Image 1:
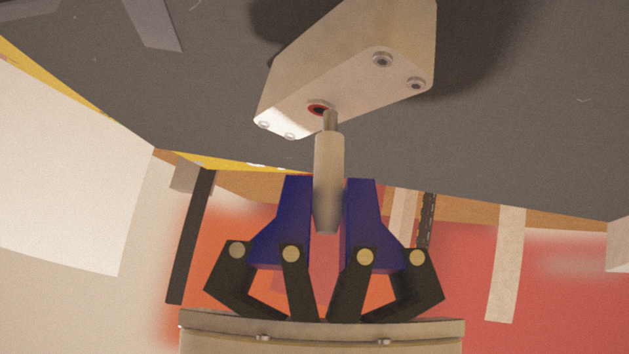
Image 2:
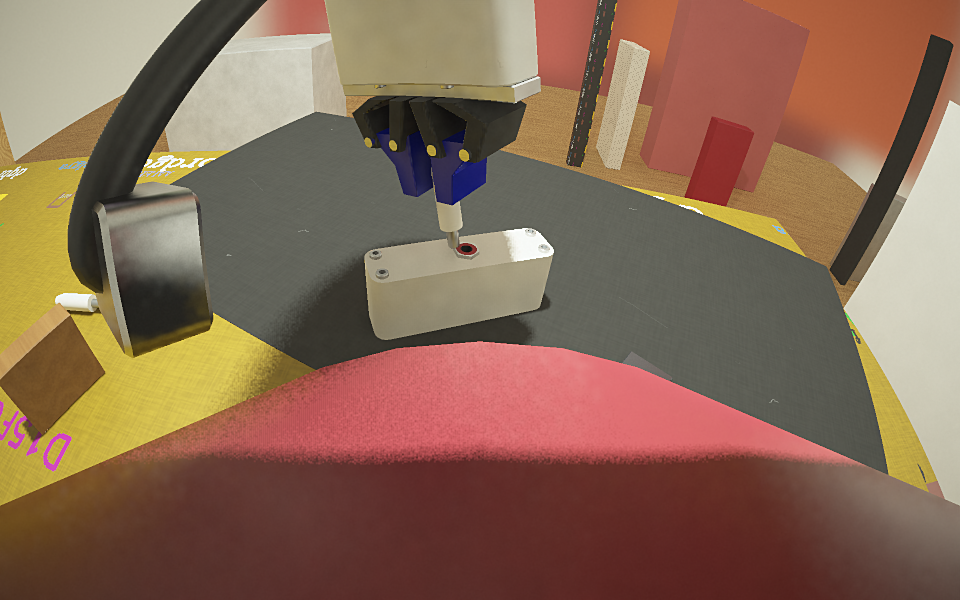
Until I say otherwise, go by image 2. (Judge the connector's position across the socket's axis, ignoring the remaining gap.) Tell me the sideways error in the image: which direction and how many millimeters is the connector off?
Left, 5.9 mm
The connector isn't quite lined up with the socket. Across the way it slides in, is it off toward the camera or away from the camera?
toward
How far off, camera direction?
1.1 mm too close to the camera.
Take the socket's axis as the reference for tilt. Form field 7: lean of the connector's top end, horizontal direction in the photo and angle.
Left, 11°
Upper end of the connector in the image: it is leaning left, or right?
left
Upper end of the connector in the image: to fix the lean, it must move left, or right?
right
